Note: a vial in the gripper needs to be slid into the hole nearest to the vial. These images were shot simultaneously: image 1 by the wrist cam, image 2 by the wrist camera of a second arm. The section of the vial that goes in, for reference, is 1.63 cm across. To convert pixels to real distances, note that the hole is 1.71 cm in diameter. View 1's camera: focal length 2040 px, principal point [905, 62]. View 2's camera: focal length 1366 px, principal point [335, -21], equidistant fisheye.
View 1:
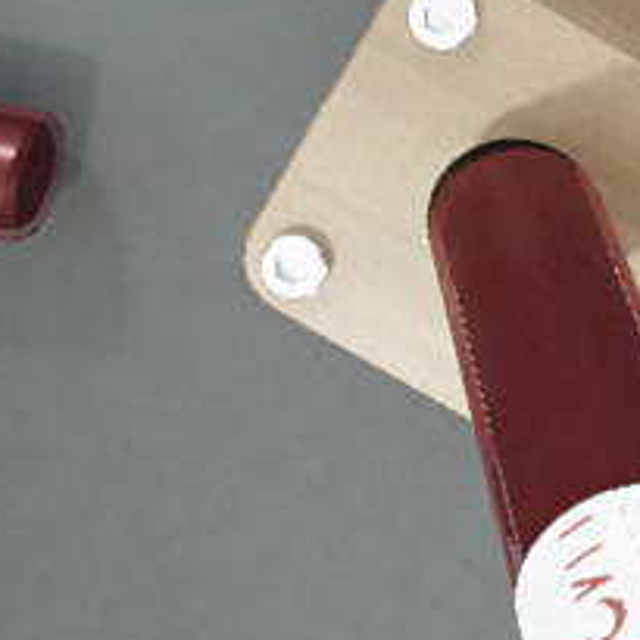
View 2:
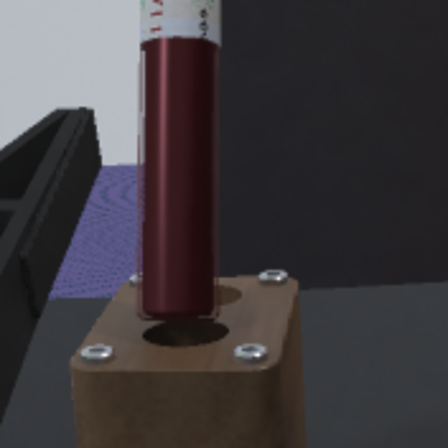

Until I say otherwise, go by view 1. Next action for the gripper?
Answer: Tilt the vial's tail end 18 degrees to the left and 12 degrees toward the top of the picture, pivoting on its tip. Shift the vial 0.5 mm to the left and 1.2 mm toward the bottom of the picture. Then guide it straight in.
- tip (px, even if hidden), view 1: [515, 221]
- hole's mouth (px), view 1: [516, 224]
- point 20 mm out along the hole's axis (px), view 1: [473, 292]
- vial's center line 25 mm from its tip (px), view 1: [560, 359]
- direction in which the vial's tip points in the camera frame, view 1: [-0.31, -0.39, 0.86]
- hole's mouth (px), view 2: [185, 332]
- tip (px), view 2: [178, 319]
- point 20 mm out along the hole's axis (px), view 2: [179, 234]
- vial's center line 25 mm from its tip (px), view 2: [178, 194]
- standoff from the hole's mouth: 2.9 mm
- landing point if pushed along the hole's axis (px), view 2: [179, 333]
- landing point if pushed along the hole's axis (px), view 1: [521, 212]
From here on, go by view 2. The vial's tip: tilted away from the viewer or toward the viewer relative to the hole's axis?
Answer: toward
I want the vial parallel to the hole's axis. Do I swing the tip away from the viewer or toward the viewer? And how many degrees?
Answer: 21 degrees away
